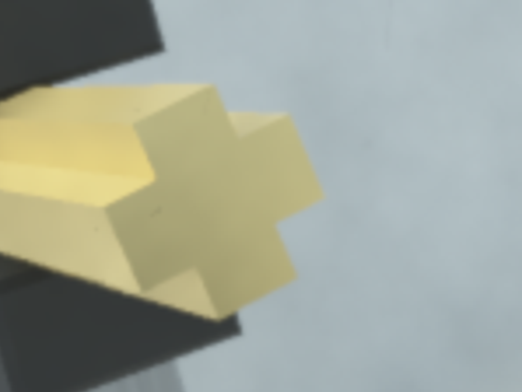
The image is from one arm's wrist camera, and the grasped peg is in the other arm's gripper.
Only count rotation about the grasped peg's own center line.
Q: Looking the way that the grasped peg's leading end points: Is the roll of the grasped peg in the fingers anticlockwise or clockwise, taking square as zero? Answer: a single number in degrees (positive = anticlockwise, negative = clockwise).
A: -8
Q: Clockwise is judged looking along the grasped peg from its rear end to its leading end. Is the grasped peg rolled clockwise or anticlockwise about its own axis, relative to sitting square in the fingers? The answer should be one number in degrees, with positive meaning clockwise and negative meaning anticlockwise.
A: 8
